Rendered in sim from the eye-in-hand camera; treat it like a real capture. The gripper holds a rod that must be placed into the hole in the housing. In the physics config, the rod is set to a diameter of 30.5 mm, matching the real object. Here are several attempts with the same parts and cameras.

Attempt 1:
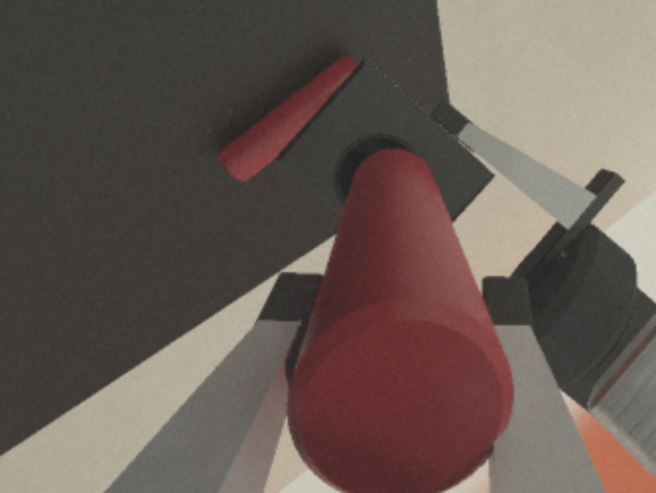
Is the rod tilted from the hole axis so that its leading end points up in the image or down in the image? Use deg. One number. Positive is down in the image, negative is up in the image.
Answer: -2
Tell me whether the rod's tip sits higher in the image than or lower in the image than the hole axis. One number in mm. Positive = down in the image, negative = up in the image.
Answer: 2.1
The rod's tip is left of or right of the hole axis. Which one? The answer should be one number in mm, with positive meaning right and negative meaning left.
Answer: 5.2

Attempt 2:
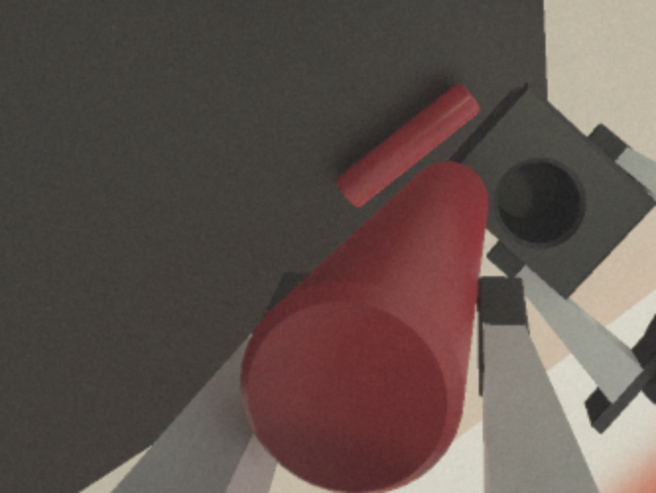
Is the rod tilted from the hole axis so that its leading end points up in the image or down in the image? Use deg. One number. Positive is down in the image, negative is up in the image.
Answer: -2
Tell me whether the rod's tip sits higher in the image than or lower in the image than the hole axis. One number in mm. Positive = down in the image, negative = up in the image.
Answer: -1.4
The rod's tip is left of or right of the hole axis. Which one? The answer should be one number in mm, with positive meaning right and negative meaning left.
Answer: -34.8
